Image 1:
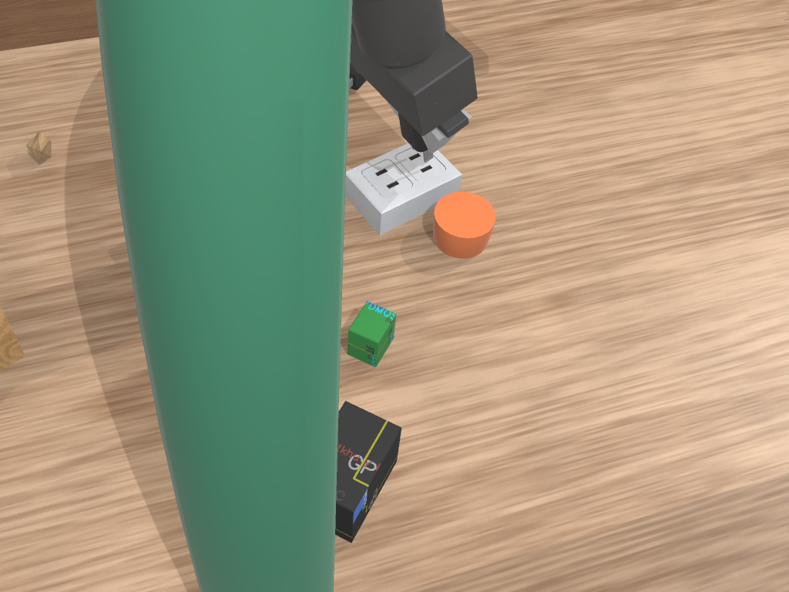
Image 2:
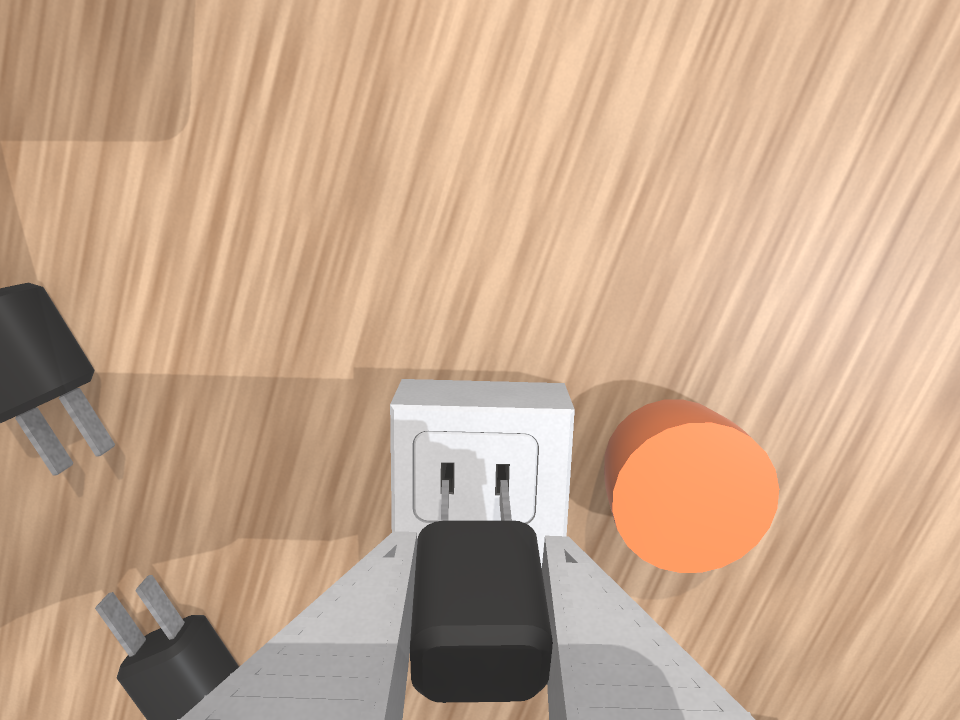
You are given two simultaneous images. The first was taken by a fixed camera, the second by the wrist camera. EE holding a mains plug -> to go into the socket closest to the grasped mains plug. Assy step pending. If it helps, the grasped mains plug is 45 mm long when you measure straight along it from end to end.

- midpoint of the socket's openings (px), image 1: [420, 162]
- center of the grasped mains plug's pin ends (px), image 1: [422, 153]
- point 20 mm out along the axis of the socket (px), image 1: [423, 140]
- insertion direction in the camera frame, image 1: [-0.06, 0.59, 0.80]
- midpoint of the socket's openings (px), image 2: [474, 479]
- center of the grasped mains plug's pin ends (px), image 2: [474, 490]
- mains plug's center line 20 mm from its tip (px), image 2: [477, 558]
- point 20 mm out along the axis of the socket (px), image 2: [472, 522]
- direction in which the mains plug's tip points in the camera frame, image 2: [-0.03, -0.48, 0.88]
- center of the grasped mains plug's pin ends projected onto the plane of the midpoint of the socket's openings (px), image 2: [475, 475]
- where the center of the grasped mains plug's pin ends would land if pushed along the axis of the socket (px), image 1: [421, 162]
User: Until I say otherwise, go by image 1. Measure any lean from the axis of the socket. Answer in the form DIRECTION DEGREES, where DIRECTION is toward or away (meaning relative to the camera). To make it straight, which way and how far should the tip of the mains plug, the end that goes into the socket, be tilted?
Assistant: toward 11.5
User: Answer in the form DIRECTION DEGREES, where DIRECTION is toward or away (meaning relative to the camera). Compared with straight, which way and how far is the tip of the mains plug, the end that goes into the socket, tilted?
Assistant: away 11.5
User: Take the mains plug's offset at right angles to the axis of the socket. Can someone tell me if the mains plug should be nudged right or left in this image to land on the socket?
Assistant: It should be nudged left.
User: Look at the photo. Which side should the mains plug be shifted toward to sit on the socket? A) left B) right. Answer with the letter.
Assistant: A
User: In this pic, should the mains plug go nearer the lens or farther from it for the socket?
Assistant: Nearer
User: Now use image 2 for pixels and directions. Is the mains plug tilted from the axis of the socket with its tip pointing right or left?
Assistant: left
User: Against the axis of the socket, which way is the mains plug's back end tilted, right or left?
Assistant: right
